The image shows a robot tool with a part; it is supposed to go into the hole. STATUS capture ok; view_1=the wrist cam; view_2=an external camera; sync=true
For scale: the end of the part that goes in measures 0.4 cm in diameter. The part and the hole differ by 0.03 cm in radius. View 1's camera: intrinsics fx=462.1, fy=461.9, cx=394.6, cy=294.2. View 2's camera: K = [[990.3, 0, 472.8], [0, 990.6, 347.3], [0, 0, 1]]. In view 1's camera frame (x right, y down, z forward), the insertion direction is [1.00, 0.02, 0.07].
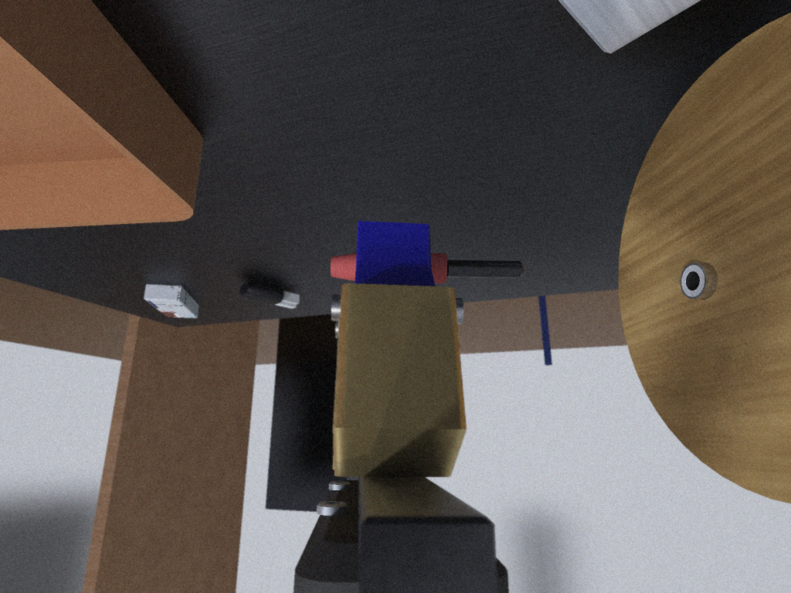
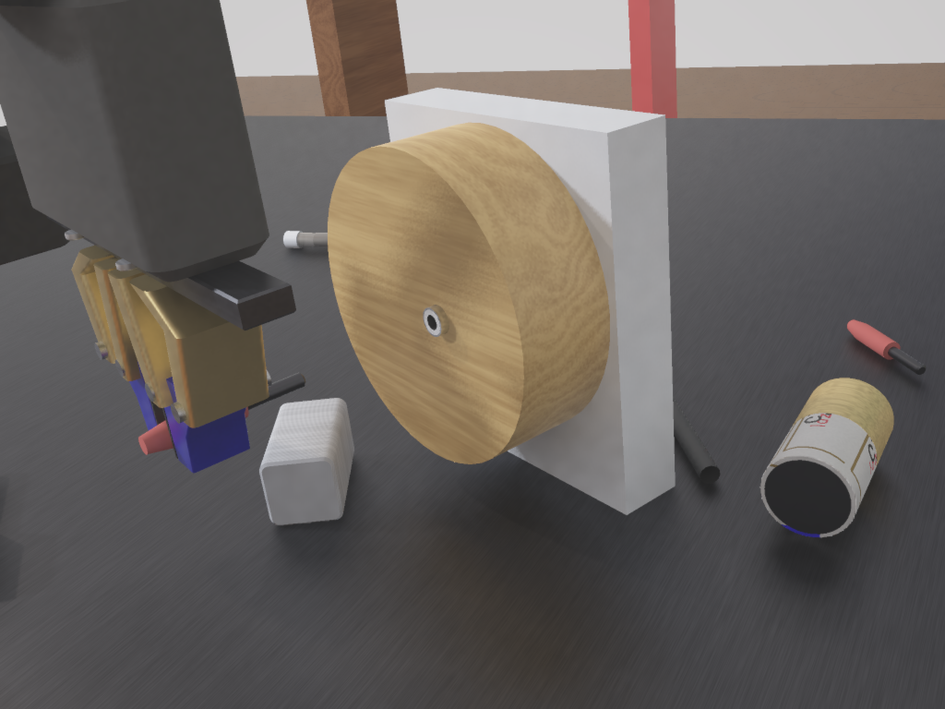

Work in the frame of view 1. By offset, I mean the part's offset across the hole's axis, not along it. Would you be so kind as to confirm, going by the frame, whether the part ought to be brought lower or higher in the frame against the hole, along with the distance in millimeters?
Lower, 1.6 mm

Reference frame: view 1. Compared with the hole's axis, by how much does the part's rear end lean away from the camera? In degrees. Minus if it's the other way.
2

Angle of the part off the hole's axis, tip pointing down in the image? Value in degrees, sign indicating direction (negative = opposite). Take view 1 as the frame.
-1
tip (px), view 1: (521, 269)
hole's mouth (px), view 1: (692, 280)
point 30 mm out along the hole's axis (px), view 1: (571, 277)
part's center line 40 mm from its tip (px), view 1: (349, 267)
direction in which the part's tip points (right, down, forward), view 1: [1.00, 0.01, 0.04]
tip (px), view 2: (302, 379)
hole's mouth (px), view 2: (432, 322)
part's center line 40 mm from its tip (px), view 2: (159, 438)
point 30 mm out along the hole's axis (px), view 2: (341, 358)
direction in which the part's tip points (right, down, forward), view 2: [0.76, -0.34, 0.55]
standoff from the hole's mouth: 42.0 mm
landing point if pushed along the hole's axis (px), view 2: (432, 327)
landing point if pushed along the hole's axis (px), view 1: (692, 274)
